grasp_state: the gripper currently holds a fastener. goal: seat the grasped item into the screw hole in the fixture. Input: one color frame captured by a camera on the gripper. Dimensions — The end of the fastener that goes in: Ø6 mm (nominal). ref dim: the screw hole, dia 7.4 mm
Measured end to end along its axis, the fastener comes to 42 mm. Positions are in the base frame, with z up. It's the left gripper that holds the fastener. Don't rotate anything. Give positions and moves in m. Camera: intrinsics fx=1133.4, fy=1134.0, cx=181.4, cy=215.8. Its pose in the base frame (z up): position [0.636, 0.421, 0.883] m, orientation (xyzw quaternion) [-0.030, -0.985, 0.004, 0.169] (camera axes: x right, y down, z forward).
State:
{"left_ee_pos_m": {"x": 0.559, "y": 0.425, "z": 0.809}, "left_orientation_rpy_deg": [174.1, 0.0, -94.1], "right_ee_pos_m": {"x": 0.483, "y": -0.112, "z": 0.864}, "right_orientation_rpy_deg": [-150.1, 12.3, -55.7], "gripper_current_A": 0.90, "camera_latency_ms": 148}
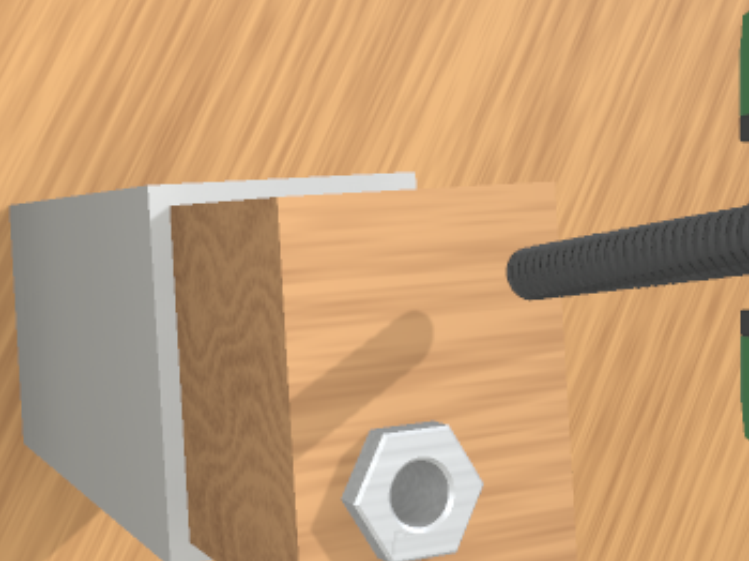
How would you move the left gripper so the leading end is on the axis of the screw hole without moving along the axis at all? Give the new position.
{"x": 0.571, "y": 0.449, "z": 0.809}
